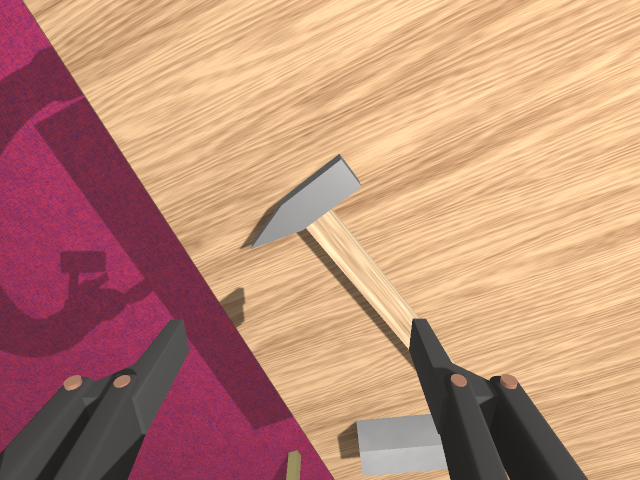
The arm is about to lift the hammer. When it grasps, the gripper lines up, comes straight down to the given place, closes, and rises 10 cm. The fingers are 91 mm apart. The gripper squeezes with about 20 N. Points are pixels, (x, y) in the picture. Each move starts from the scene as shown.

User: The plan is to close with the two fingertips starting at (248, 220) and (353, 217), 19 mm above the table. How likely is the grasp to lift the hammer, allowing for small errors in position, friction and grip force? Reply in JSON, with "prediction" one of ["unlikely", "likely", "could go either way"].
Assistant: {"prediction": "could go either way"}

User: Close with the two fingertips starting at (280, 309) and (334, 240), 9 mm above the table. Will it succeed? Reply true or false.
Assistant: false
